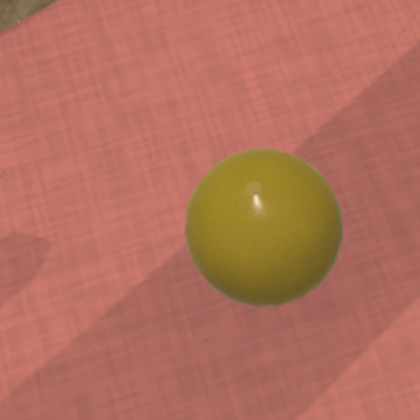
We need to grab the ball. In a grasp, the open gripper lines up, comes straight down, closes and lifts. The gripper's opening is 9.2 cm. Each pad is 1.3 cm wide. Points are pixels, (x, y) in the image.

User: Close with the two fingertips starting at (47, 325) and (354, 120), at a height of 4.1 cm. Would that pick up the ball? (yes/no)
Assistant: no
